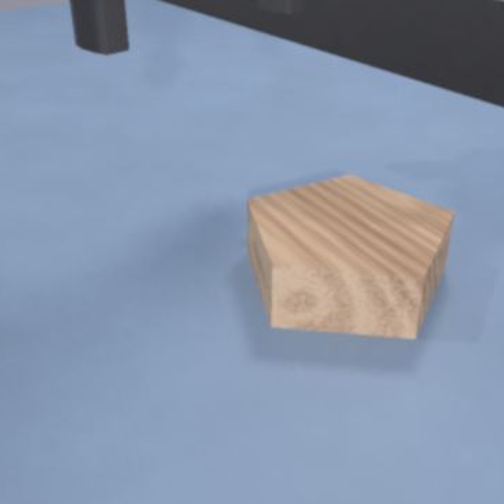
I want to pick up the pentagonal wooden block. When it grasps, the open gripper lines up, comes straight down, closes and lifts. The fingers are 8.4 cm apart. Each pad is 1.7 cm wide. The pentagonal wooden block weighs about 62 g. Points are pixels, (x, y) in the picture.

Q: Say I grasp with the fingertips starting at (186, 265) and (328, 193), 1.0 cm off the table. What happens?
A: It slips out as the fingers close.
